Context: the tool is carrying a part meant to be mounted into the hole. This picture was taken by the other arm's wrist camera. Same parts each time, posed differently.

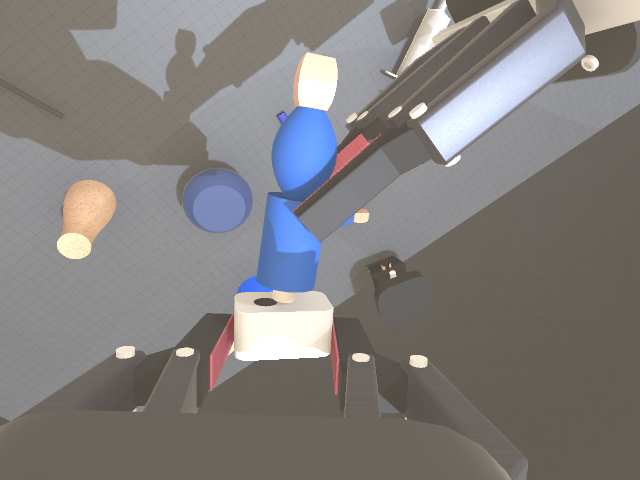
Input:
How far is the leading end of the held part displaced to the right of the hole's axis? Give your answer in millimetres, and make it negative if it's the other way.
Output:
6
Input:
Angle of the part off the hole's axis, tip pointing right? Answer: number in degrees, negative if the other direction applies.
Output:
-5.8
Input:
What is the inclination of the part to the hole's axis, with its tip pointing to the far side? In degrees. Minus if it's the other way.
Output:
0.1
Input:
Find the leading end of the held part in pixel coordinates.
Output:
[283, 299]

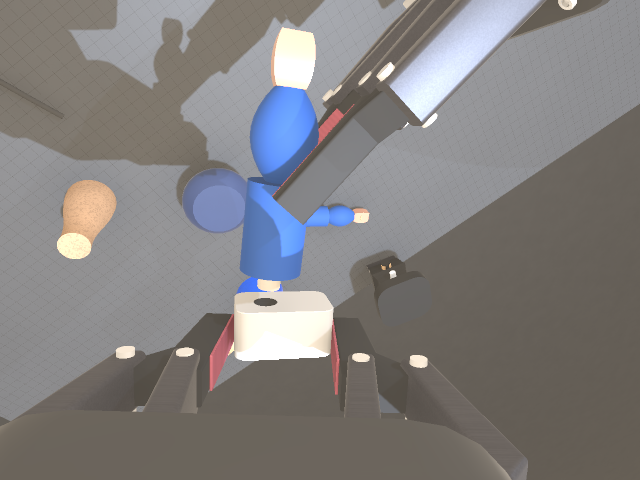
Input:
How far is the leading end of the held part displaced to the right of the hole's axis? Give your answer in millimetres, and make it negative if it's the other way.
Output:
1
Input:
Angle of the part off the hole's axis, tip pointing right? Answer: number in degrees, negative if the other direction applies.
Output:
-4.0
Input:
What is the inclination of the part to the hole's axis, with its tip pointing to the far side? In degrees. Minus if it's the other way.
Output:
2.3
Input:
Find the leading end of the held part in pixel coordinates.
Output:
[268, 287]

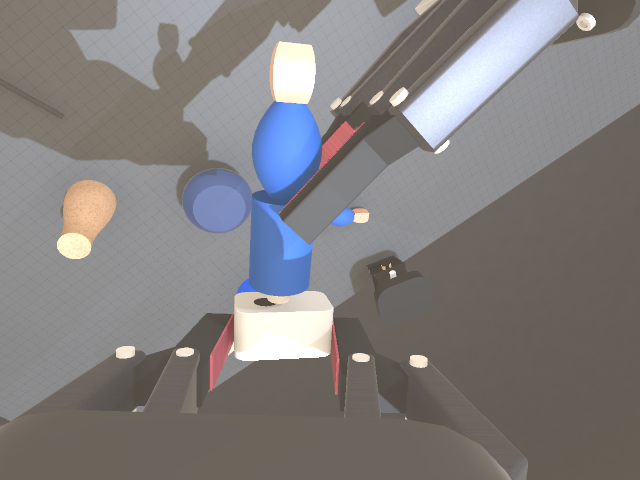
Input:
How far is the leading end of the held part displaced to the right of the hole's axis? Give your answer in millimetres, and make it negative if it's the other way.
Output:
4
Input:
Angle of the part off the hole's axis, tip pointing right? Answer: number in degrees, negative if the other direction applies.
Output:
-1.1
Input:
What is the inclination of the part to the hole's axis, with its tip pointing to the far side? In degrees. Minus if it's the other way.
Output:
7.4
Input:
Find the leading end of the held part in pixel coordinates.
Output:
[278, 298]
